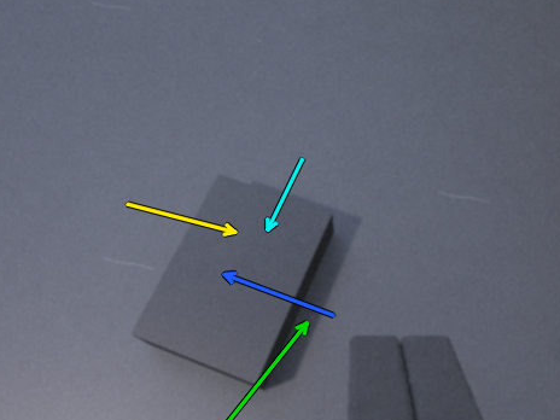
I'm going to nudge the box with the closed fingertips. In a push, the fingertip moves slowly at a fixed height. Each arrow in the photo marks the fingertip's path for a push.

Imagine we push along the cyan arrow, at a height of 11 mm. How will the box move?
It slides along with almost no turn.

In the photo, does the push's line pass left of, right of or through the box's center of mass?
Through it

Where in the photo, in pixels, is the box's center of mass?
[240, 278]

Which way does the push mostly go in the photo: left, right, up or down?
down

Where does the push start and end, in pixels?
From [302, 159] to [267, 229]
